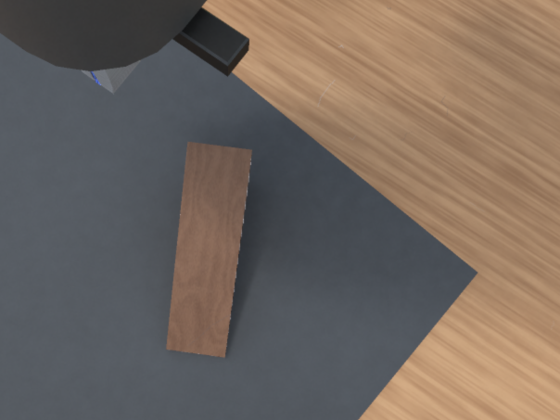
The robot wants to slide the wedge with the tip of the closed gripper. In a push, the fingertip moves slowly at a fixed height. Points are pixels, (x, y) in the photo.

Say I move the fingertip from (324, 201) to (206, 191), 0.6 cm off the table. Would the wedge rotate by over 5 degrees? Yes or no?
Yes
